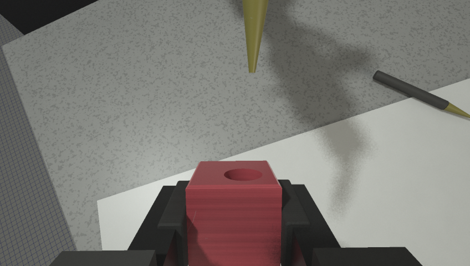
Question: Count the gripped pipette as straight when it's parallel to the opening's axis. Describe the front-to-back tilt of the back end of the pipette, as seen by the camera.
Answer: Leaning toward the camera
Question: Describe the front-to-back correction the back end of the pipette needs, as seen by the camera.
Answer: Leaning away from the camera
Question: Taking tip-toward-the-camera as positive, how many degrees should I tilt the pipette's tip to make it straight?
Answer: 4 degrees
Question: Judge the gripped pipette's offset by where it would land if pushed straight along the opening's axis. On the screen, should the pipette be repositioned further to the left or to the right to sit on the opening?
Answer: It should be repositioned further to the left.
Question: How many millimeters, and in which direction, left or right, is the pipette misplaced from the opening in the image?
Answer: 2.8 mm, right
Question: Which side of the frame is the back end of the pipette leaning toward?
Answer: Right
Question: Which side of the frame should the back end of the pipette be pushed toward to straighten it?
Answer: Left
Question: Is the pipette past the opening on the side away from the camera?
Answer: No
